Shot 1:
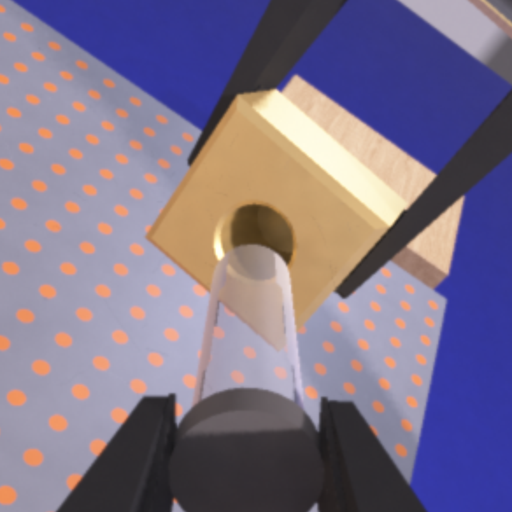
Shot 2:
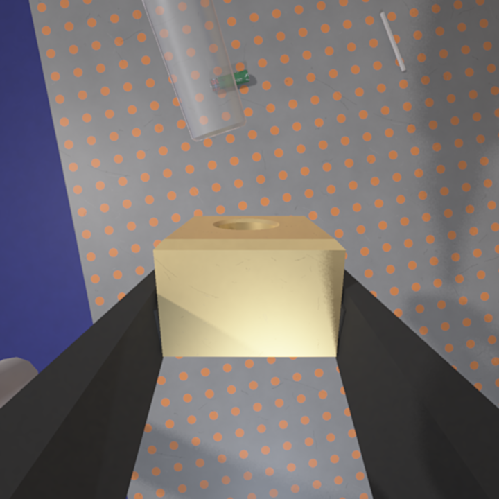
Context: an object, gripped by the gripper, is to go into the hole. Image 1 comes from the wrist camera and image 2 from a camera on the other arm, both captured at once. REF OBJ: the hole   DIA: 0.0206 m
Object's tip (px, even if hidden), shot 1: (251, 280)
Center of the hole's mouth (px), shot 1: (254, 244)
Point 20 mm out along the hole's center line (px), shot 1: (228, 263)
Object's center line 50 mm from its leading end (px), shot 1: (248, 388)
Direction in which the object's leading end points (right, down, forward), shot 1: [0.01, -0.47, 0.88]
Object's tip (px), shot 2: (220, 133)
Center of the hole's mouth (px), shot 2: (246, 223)
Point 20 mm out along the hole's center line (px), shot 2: (245, 163)
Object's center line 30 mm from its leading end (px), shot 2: (182, 16)
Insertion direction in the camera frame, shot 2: [0.00, 0.97, 0.26]
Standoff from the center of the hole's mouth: 29 mm
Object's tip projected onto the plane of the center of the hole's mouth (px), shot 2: (222, 226)
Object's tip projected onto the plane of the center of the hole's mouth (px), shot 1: (287, 250)
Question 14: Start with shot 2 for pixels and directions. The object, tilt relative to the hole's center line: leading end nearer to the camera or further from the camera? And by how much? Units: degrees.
Further, 7°
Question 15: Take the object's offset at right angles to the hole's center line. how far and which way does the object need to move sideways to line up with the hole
8 mm right
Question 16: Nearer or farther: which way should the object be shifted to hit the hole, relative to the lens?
Farther
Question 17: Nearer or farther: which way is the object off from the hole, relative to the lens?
Nearer
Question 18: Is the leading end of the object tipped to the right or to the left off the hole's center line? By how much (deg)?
Right, 18°
